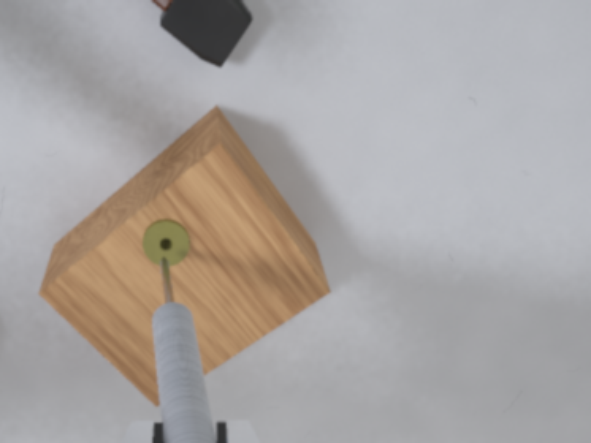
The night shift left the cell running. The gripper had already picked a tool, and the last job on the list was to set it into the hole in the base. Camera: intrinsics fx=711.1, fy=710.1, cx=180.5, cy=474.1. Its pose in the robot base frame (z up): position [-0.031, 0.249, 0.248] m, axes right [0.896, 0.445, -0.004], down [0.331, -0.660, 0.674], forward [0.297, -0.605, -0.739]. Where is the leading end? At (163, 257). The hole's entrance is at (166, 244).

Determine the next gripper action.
Swing the tool's rear end 5° left, pivoting on its leading end. Shift the tool 1 mm right and 1 mm toward the camera. Then slide it straight in.
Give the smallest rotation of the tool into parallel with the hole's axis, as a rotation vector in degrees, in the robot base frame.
[3, -4, 0]
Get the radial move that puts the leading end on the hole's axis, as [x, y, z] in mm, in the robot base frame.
[0.2, 1.2, 0.0]
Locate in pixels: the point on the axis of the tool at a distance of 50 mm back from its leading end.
(175, 343)
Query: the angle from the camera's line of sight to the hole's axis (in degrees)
24°
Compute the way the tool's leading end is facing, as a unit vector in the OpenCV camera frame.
[-0.08, -0.66, 0.75]
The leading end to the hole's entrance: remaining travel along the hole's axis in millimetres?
6 mm
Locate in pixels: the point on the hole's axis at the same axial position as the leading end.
(165, 253)
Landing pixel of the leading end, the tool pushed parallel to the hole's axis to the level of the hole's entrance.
(163, 247)
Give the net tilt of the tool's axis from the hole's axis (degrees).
5°
